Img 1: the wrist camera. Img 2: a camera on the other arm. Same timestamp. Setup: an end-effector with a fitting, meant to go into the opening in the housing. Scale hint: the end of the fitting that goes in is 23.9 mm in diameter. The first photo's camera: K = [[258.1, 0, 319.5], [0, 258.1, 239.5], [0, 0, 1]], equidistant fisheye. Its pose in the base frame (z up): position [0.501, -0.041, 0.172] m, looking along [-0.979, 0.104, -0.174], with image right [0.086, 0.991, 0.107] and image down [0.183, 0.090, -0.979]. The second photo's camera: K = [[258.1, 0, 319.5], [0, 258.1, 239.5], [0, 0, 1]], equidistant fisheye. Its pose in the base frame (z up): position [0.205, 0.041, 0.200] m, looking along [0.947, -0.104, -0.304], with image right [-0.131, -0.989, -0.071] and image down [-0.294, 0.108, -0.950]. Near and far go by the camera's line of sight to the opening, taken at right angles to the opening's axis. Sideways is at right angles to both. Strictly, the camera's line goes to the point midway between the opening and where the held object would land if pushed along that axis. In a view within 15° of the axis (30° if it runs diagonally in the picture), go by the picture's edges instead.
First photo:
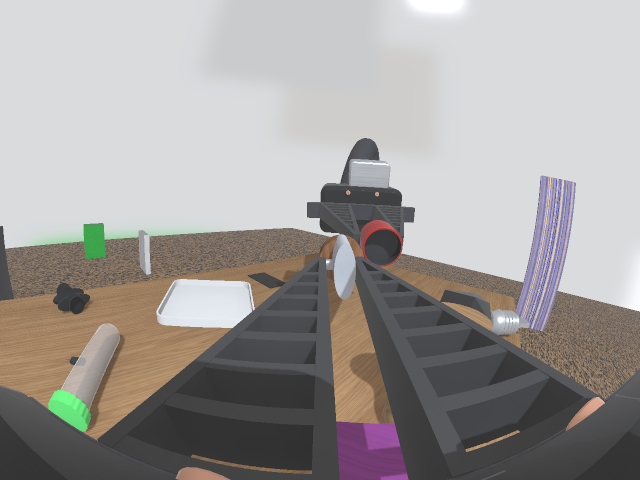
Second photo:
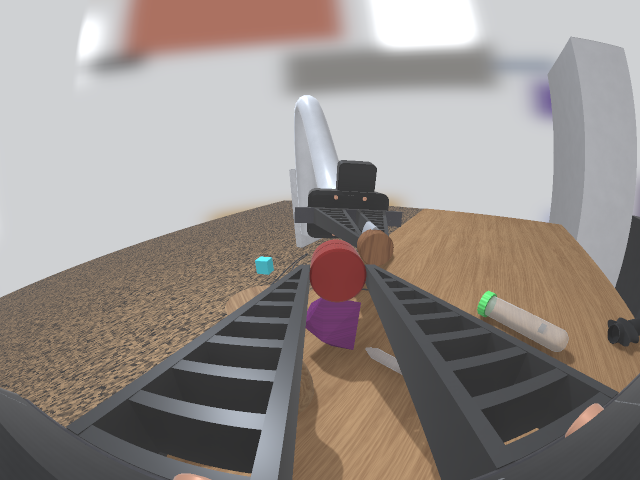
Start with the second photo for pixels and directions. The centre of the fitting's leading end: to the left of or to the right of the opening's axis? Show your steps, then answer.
Leading end at (377,250), opening at (335,263)
Gap along the axis ≈ 23.2 mm
Pushed straight in, it lands at (385,259)
Its miss has a component of 46.2 px right
Scale that way ≈ 1.73 px/mm
Offset = 46.2 / 1.73 = 26.7 mm
Final answer: Right
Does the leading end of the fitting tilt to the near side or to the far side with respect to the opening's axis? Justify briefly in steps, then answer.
Leading end at (377,250)
30 mm back along its center line: (367,238)
If it were straight, that would be at (369,241)
The difference has a component of 2.9 px to the near side
At about 1.24 px/mm, that's 2.9 / 1.24 = 2.3 mm
Its rear end leans asin(2.3 / 30) = 4° that way, so its leading end points to the far side
Final answer: Far side
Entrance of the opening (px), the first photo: (382,247)
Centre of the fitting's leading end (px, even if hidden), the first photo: (340,254)
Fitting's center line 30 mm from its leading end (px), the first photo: (344,272)
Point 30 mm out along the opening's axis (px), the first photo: (392,264)
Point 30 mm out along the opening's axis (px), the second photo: (332,251)
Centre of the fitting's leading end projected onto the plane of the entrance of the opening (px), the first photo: (339,242)
